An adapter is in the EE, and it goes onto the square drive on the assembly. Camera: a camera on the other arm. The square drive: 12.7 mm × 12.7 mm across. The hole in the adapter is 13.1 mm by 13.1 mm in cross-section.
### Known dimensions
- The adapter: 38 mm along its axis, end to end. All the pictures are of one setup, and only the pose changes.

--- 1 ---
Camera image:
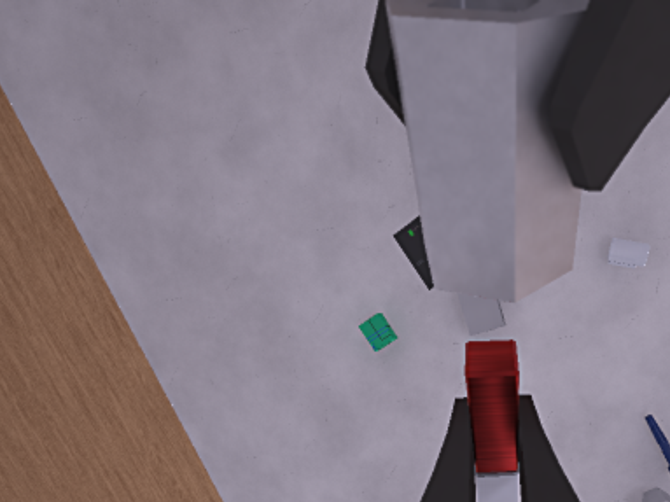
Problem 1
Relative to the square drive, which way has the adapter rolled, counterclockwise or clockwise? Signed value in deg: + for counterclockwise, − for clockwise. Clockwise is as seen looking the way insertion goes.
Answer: -20

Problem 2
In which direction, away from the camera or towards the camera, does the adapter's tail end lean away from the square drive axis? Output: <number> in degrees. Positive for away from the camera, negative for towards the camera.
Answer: 0

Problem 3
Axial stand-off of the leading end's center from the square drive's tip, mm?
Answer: 24.5 mm

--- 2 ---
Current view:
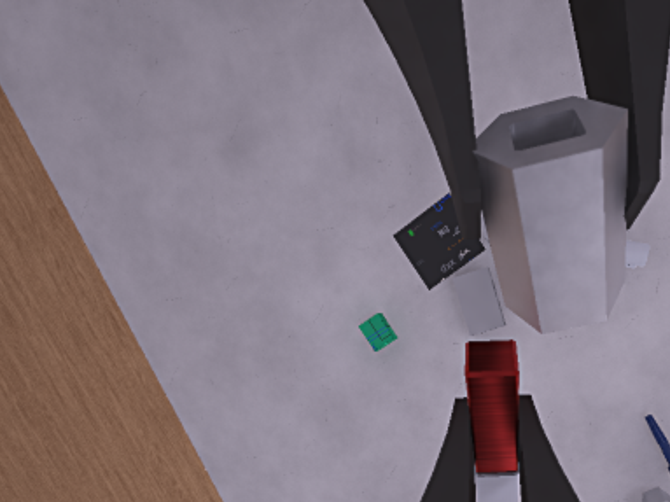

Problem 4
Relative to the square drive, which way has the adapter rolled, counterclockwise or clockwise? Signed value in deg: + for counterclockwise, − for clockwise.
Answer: 2

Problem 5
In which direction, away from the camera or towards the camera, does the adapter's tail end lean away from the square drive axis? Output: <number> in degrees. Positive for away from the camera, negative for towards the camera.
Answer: -3

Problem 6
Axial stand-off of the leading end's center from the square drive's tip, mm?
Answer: 5.8 mm

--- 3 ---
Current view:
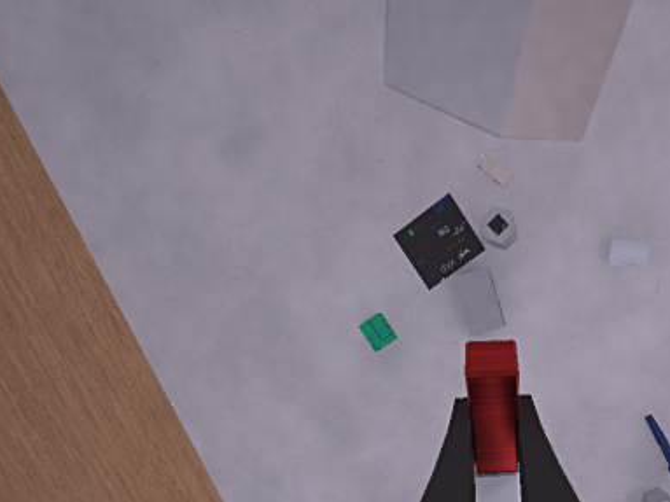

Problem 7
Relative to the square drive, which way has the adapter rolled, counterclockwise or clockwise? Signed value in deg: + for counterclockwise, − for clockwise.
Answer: -23

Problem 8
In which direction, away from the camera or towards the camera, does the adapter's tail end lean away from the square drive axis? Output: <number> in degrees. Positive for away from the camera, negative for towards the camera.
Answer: 1

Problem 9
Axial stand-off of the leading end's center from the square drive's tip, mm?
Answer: 53.1 mm

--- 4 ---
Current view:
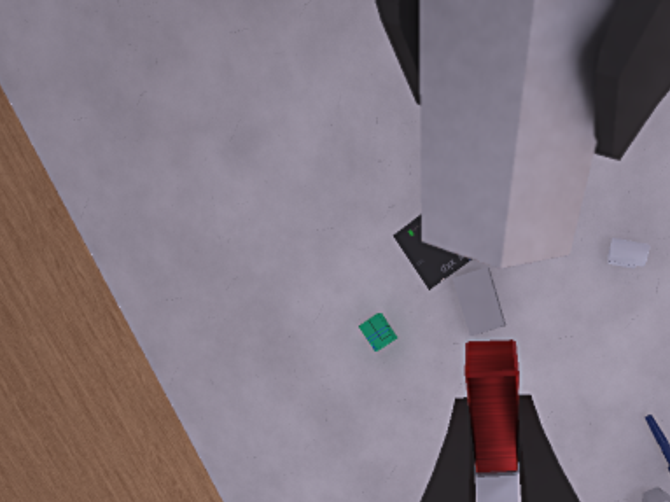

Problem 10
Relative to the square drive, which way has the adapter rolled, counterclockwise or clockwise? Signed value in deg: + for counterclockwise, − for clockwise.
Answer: -29

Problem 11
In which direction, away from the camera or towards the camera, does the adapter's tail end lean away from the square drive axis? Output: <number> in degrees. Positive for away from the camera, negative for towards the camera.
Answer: 5

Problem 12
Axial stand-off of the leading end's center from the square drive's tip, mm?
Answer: 29.9 mm

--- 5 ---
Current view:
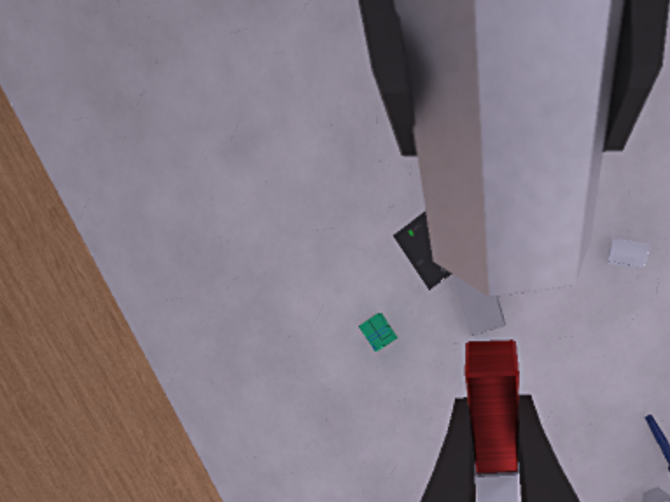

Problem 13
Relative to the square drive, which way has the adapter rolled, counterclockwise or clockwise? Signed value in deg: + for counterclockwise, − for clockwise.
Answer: 10

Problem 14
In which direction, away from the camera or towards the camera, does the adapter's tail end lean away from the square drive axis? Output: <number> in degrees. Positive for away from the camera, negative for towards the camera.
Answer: 0

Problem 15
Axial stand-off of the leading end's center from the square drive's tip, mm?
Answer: 27.4 mm

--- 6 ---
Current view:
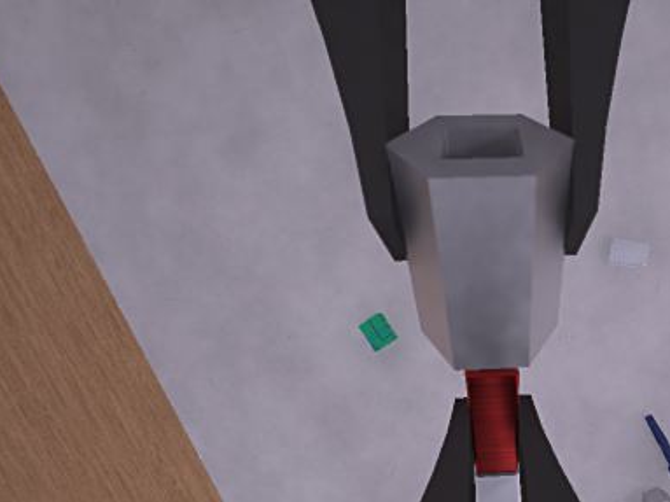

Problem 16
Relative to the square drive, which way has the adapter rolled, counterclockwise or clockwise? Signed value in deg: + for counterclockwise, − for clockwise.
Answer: 0

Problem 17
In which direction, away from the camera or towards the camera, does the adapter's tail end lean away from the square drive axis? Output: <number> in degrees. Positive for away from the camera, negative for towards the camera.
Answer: 0

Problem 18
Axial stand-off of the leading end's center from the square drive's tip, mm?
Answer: 7.9 mm

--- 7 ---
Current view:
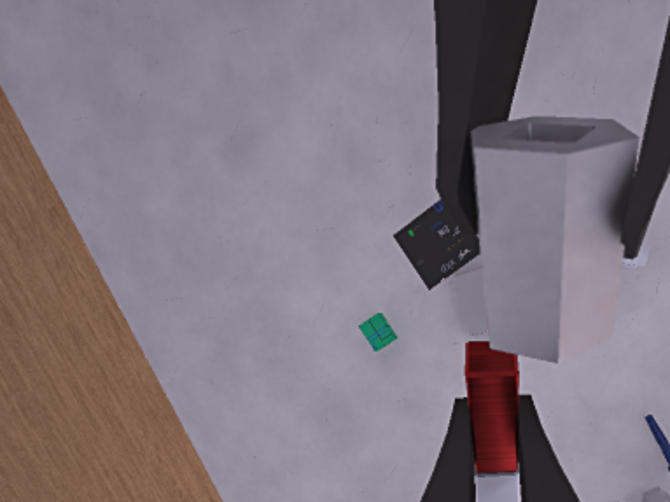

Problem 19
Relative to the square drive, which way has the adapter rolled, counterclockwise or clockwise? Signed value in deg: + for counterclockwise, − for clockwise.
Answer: -27

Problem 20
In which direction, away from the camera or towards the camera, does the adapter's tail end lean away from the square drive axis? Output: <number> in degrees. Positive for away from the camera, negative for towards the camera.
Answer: 7

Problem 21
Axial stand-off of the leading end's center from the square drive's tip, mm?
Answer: 7.7 mm
